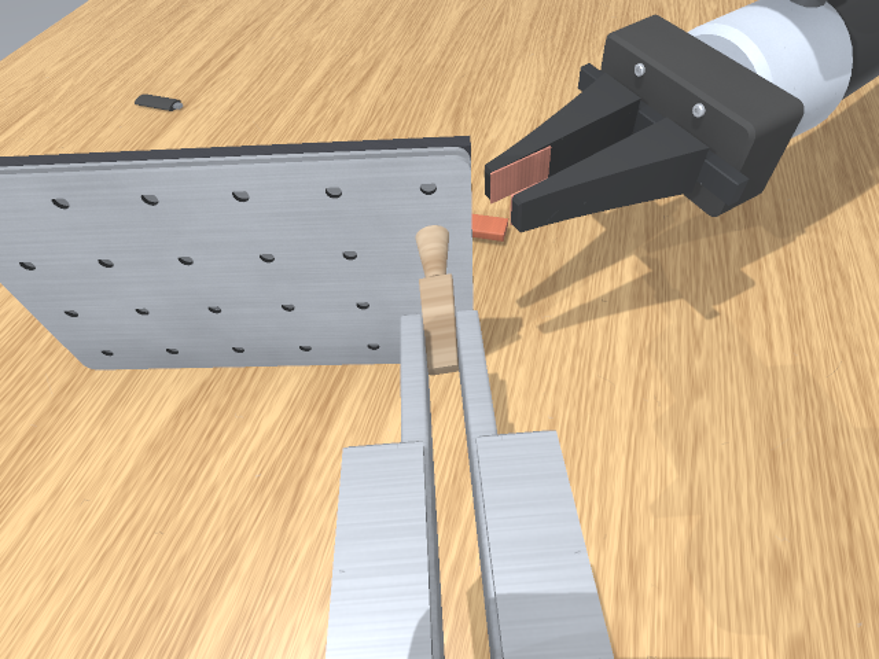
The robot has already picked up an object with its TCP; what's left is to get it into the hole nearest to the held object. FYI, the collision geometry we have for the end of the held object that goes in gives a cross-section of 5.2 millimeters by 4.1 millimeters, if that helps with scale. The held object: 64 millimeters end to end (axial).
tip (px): (431, 228)
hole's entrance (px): (428, 188)
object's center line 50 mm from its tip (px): (440, 331)
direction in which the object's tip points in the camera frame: [-0.05, -0.70, 0.72]
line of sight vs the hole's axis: 38 degrees
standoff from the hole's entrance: 19.8 mm
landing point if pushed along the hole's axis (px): (432, 190)
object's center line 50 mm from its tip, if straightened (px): (427, 349)

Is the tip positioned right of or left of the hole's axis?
right

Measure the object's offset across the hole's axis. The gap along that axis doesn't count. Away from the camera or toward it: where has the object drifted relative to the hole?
Away from it

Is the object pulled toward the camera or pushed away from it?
pushed

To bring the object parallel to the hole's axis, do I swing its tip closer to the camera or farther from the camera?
closer

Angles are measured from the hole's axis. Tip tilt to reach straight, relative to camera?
9° toward the camera.
